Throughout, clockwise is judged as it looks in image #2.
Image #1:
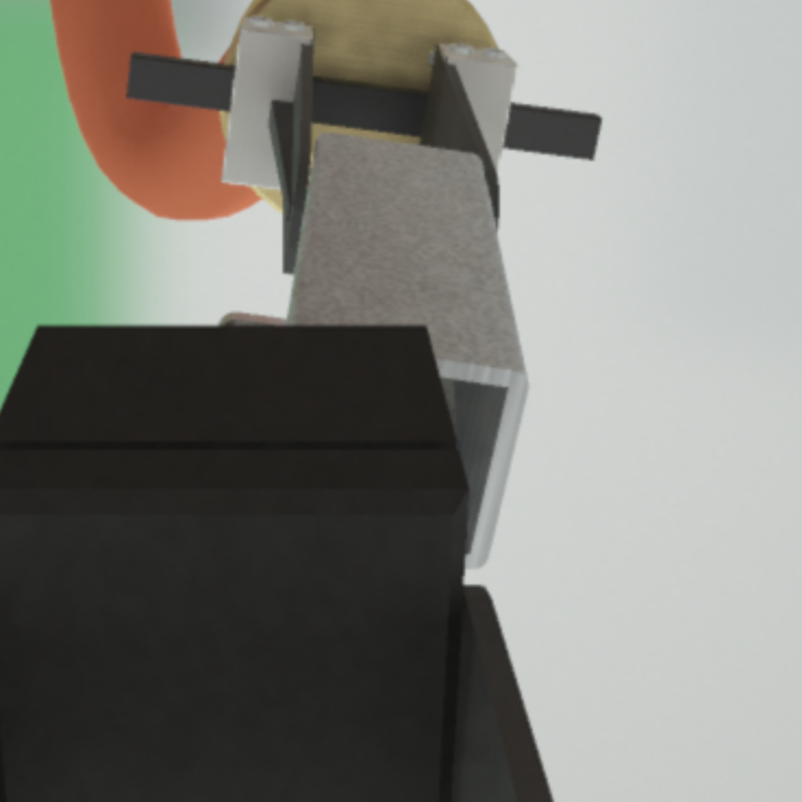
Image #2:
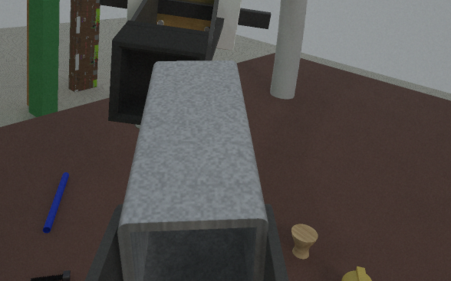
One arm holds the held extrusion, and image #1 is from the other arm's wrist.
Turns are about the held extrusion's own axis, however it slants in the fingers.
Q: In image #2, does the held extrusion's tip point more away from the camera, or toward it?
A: away
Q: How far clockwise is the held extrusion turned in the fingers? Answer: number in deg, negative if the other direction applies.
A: 0
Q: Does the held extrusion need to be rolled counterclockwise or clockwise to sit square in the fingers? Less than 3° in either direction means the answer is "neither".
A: neither
